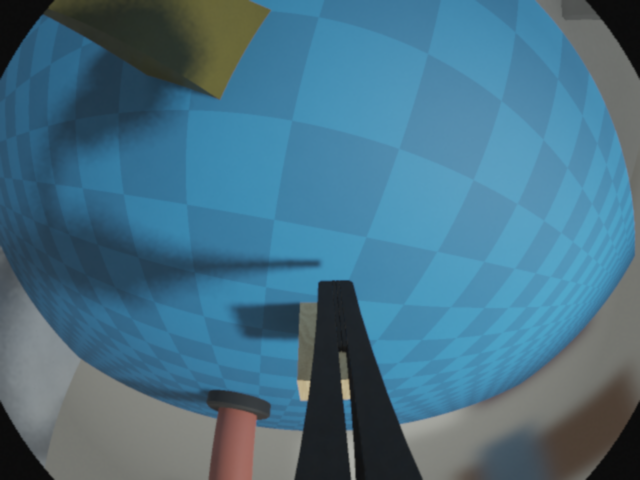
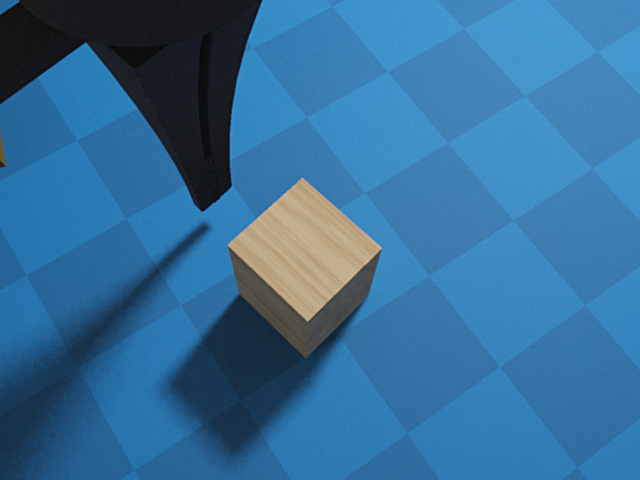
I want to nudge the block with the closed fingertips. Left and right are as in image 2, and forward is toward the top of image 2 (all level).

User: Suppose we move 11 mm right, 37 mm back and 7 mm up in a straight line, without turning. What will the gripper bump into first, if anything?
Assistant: The block
